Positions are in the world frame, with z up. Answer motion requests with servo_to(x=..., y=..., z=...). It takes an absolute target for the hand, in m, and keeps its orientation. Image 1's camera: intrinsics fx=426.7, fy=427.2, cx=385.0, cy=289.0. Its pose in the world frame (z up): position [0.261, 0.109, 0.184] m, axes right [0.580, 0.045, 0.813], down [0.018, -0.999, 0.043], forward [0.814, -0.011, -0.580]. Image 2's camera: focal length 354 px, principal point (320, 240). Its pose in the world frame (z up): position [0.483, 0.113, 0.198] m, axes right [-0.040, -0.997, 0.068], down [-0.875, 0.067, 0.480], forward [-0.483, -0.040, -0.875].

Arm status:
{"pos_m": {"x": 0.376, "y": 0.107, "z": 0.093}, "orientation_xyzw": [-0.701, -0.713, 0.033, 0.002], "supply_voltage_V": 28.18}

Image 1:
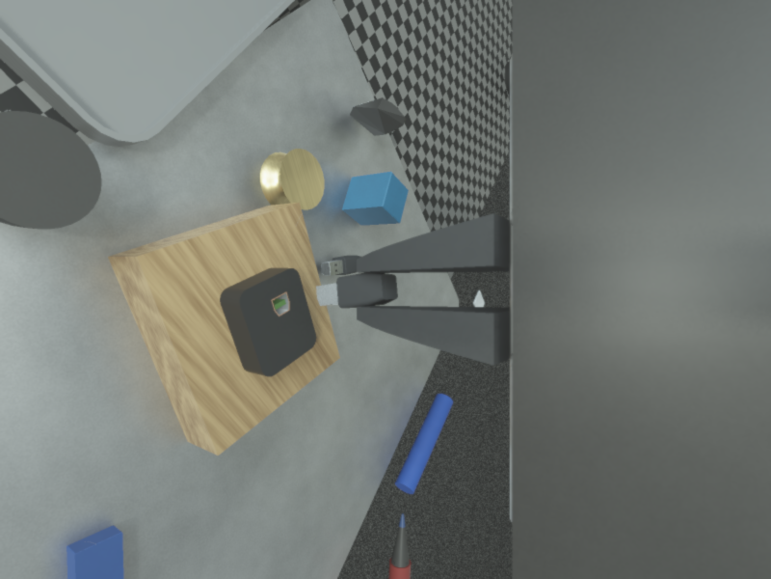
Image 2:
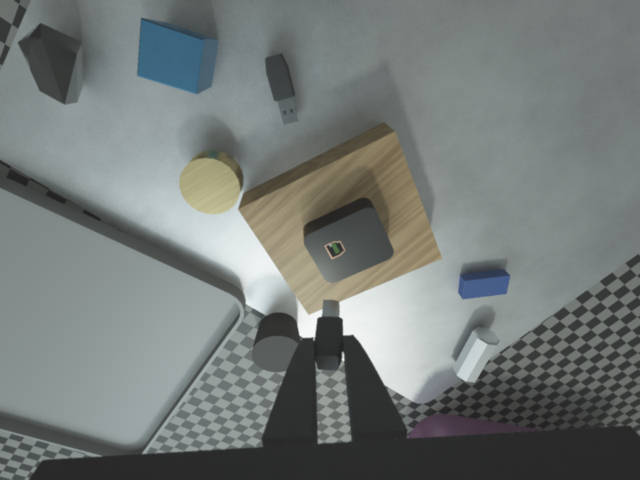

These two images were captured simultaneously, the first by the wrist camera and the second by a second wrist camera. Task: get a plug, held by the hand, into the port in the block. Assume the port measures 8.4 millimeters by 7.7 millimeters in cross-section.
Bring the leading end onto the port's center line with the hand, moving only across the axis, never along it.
servo_to(x=0.385, y=0.101, z=0.093)
